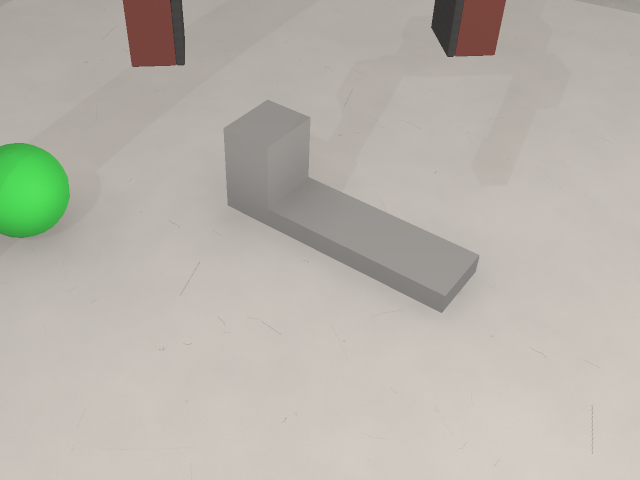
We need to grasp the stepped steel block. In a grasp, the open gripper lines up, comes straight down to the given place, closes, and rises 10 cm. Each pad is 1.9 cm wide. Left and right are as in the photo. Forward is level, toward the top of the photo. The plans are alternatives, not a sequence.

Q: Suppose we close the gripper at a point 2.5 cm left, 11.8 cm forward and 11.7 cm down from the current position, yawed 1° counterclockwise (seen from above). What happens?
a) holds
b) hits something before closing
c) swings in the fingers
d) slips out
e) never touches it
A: d

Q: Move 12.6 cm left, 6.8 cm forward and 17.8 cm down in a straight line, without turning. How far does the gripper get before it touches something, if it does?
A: About 21.2 cm

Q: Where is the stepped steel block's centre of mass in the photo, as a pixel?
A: (313, 197)

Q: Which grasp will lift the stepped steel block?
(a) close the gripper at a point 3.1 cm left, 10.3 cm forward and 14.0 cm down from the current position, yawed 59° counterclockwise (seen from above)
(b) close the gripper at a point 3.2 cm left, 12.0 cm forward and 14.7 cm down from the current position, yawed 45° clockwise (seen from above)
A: (b)

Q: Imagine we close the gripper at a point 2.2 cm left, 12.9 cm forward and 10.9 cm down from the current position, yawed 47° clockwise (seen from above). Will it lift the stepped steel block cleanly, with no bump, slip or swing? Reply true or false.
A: false

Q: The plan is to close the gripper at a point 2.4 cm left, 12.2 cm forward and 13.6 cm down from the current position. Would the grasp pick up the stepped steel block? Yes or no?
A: No
